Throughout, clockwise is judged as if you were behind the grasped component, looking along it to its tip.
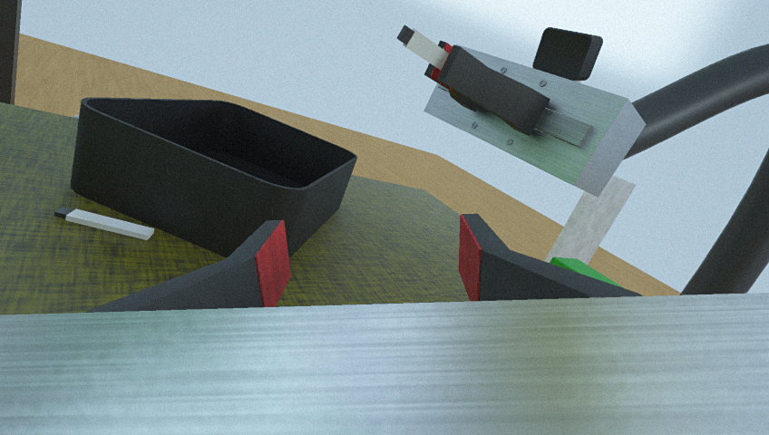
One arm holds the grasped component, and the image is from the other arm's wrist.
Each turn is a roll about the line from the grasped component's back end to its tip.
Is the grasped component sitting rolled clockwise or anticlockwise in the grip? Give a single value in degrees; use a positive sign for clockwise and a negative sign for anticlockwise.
-11
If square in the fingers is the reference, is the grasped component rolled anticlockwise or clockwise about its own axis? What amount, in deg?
anticlockwise, 11 deg
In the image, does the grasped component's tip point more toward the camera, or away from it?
toward
